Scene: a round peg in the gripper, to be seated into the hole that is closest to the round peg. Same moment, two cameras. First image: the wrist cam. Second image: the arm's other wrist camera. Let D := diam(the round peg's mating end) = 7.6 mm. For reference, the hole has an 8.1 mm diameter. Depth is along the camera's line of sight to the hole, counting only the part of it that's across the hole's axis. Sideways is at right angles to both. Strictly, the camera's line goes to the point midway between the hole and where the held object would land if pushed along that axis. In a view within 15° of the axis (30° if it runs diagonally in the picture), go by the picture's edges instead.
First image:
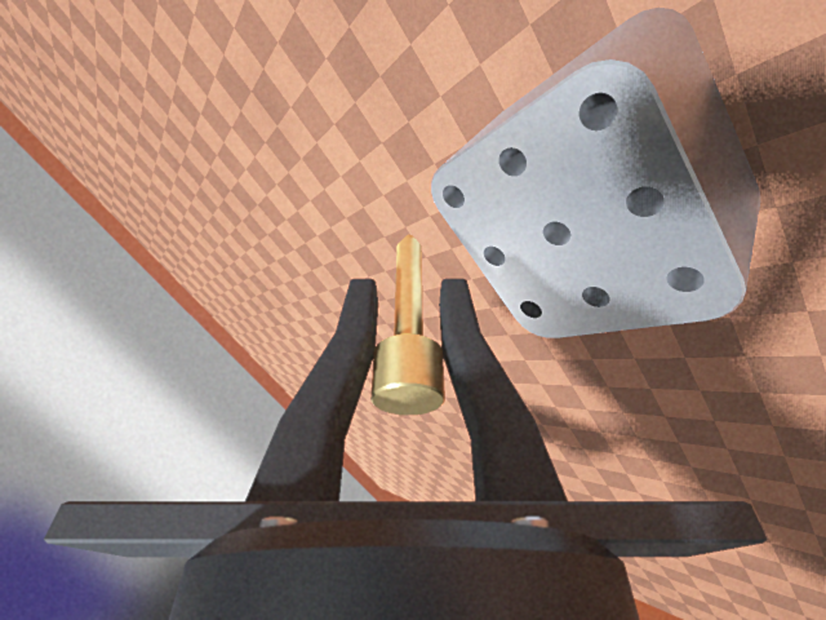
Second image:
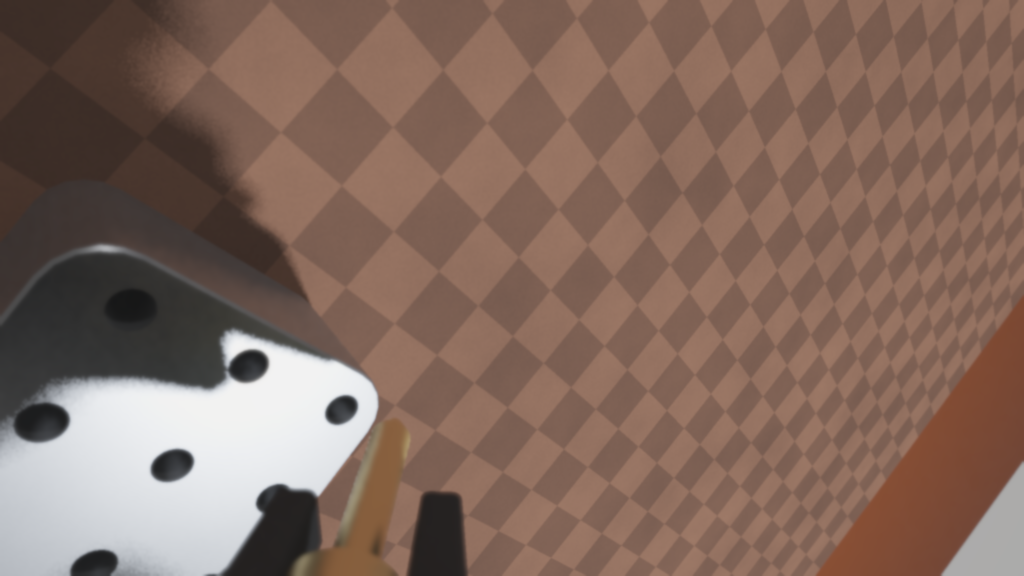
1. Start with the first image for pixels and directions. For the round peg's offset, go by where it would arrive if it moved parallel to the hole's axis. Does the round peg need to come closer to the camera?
Yes.
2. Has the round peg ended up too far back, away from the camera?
Yes
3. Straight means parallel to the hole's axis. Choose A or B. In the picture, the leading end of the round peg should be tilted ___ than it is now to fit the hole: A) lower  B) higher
A
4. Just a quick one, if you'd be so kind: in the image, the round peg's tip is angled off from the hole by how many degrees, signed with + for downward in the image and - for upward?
-29°
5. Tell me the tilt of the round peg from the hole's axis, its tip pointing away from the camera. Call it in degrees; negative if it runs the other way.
18
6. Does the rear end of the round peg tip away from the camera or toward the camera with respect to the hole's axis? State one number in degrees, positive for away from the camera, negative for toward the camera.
-18
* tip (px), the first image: [409, 238]
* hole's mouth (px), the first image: [453, 196]
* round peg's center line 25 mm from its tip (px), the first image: [408, 300]
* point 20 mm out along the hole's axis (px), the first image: [419, 230]
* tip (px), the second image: [394, 423]
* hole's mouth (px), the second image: [341, 410]
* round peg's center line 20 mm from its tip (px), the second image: [375, 490]
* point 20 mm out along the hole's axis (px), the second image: [377, 461]
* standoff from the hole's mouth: 18 mm
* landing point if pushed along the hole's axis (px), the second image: [360, 380]
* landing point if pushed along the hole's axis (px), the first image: [439, 208]
